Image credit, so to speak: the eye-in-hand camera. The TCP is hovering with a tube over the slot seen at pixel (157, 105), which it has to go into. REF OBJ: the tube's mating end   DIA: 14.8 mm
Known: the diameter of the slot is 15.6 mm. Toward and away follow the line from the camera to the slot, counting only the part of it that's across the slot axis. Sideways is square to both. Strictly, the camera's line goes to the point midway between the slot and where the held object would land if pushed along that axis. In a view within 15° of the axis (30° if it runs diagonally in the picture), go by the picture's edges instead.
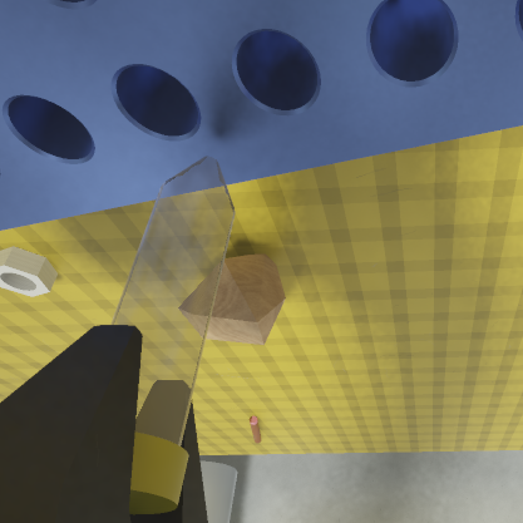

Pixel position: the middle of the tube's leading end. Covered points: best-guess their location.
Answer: (210, 163)

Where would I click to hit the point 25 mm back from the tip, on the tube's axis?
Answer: (185, 247)

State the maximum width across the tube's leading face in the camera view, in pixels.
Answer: 19

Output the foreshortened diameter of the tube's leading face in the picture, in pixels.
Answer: 13

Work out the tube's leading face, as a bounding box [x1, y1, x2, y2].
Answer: [201, 156, 219, 170]

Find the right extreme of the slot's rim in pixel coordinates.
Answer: (196, 124)

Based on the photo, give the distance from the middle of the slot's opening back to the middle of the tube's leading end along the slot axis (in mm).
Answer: 5

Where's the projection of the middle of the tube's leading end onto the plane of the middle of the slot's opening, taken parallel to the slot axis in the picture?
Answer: (214, 148)

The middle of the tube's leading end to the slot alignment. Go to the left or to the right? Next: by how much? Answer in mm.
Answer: 13 mm left

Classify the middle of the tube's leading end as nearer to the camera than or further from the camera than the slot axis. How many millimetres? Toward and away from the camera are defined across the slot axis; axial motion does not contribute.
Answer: 4 mm further

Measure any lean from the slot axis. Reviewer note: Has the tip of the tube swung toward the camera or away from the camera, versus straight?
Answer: The tip has swung 2° away from the camera.

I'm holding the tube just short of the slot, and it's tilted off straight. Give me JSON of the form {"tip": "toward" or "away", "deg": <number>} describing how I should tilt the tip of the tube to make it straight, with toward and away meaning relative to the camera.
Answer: {"tip": "toward", "deg": 2}

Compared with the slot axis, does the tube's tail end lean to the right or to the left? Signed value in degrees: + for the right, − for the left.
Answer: -1
